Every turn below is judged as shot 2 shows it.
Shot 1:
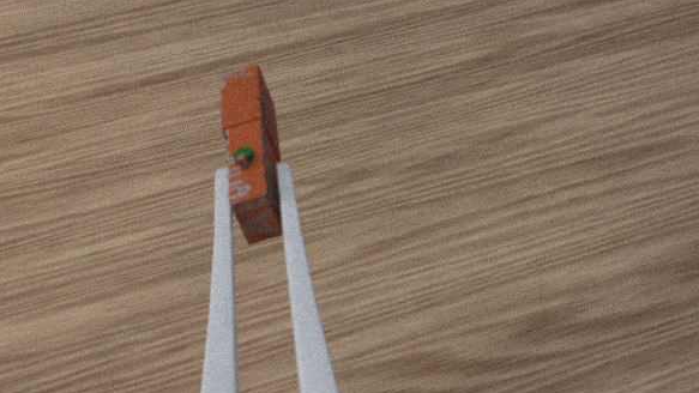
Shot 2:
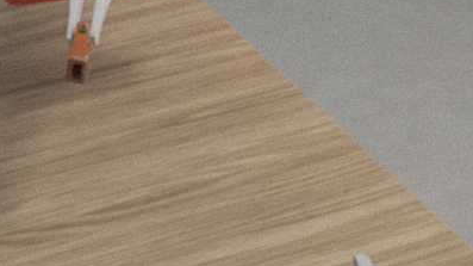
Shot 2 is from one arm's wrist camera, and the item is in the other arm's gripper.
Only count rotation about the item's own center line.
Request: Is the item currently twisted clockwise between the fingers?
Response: yes

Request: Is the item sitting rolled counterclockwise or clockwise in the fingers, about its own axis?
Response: clockwise
